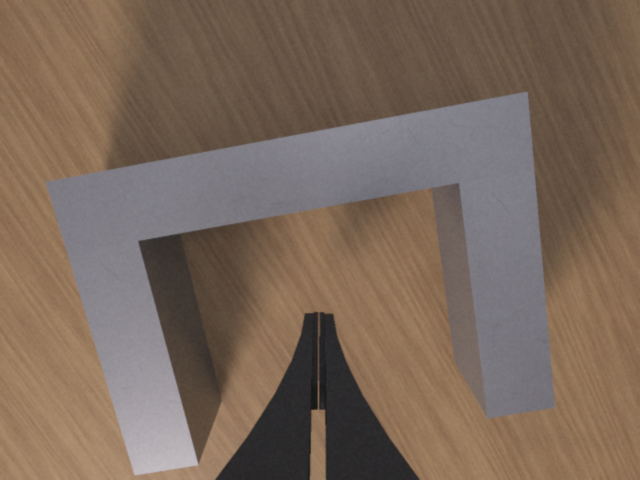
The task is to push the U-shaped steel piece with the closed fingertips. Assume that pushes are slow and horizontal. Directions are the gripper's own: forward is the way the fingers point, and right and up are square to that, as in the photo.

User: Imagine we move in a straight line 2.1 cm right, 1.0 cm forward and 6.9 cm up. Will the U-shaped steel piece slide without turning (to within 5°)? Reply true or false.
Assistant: false
